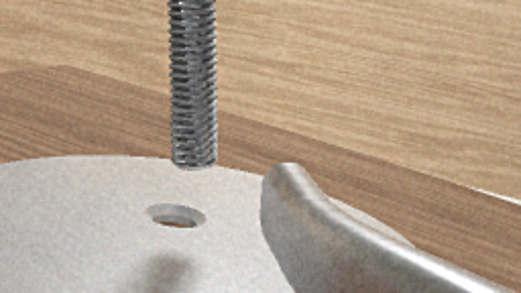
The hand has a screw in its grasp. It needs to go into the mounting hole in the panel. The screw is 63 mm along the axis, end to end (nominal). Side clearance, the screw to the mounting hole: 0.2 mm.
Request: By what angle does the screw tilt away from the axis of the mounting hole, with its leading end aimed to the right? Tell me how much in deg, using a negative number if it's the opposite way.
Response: 7
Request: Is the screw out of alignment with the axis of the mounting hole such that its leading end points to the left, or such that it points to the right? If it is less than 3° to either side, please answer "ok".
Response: Right
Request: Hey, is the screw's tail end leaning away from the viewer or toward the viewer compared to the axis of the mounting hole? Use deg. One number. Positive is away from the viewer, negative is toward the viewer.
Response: -5
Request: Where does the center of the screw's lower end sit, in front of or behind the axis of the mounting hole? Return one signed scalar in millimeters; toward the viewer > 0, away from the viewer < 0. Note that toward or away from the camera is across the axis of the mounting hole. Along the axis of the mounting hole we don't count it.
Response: 10.4
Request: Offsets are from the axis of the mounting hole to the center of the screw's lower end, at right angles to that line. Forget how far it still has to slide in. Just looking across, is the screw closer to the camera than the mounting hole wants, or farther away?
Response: closer
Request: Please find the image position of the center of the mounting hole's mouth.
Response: (175, 215)
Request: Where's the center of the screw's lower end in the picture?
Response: (194, 162)
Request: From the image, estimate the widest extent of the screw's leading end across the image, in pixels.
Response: 46
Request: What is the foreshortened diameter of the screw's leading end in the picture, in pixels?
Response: 17
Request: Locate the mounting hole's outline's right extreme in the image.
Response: (198, 218)
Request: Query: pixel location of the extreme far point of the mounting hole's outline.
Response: (176, 207)
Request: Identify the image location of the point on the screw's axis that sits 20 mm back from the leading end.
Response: (193, 69)
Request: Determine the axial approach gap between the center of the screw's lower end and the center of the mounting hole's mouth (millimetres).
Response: 16.2
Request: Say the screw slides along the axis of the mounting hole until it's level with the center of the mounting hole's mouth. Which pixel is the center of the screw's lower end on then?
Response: (184, 234)
